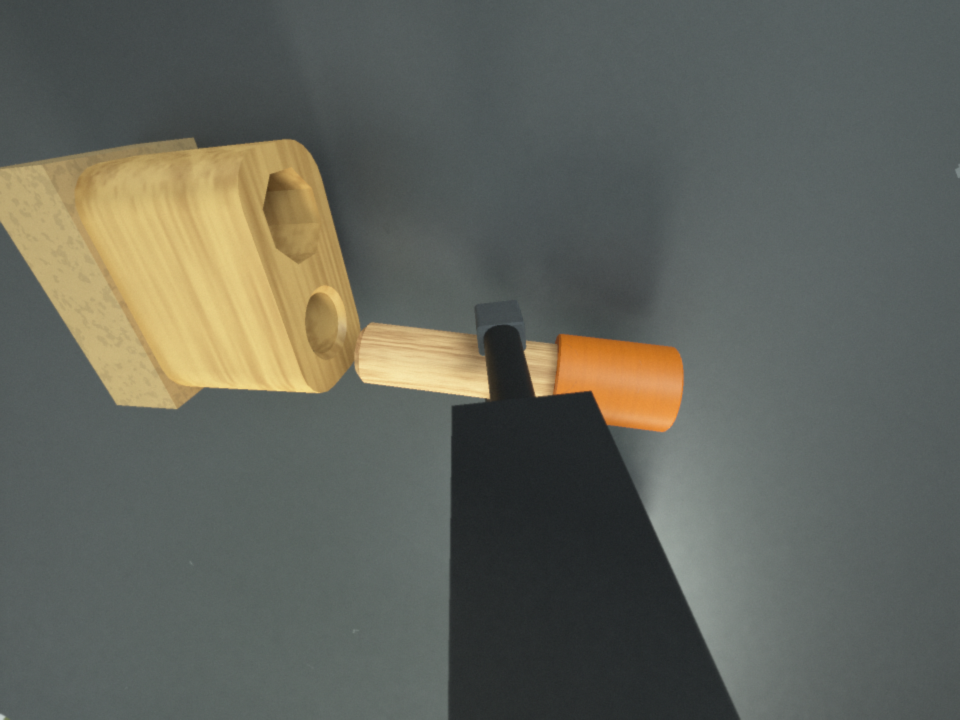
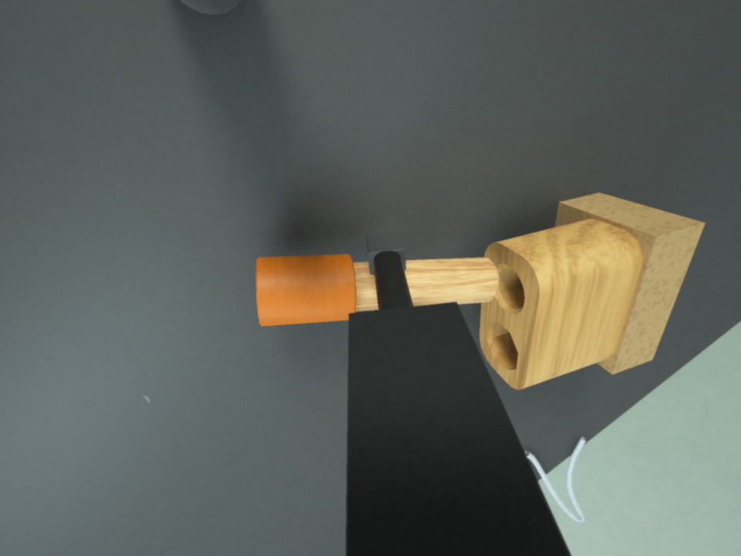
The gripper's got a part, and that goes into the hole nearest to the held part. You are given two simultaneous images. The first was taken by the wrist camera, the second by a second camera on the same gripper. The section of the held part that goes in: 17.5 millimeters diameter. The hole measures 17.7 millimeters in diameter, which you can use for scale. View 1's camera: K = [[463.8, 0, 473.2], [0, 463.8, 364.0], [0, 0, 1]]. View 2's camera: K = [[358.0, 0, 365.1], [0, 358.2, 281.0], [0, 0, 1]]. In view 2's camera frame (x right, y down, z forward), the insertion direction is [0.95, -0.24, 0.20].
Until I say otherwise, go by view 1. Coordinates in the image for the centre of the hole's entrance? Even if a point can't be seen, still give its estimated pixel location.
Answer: (327, 323)
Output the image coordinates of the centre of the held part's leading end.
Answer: (362, 351)
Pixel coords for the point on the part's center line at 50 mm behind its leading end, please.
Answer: (535, 373)
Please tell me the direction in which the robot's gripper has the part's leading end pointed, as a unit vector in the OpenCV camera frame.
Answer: [-0.99, -0.12, 0.08]
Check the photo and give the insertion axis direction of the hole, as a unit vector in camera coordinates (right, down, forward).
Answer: [-0.97, -0.03, 0.25]
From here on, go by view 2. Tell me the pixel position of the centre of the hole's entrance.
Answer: (507, 289)
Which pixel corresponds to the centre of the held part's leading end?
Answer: (489, 279)
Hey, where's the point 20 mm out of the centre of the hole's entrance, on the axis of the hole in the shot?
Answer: (463, 301)
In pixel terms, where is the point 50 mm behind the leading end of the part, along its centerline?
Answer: (364, 286)
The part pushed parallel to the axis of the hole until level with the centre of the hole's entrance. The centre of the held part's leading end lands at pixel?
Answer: (511, 273)
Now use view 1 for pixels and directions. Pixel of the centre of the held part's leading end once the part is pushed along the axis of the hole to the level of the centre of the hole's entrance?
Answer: (332, 351)
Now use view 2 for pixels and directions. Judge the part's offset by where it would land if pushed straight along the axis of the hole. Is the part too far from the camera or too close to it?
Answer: Too close to the camera, by 6.5 mm.
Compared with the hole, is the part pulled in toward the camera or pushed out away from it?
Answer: Pulled in
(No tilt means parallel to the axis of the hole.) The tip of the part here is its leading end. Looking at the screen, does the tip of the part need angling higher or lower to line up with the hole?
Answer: Higher
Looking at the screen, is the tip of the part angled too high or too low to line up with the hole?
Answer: Too low
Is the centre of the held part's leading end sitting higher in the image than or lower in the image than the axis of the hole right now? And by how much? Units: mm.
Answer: higher, 5.5 mm
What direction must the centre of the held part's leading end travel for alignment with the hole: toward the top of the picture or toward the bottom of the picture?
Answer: down
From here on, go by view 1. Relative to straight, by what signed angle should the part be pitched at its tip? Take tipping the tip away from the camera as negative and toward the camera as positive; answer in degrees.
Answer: -10°
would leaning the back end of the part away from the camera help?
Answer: no
